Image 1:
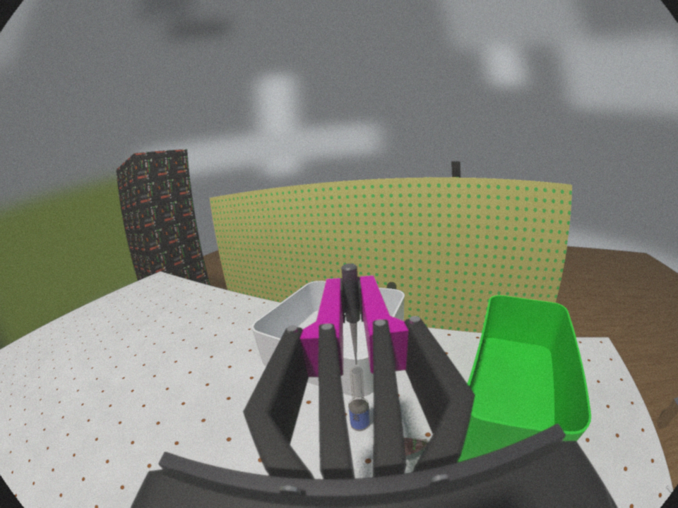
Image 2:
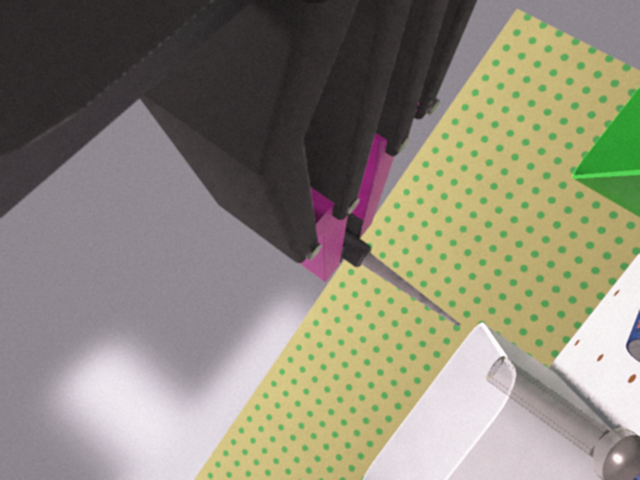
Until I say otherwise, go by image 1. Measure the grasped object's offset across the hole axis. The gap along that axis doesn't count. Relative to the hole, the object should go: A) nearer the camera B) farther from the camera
B
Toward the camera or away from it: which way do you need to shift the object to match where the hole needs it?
Away
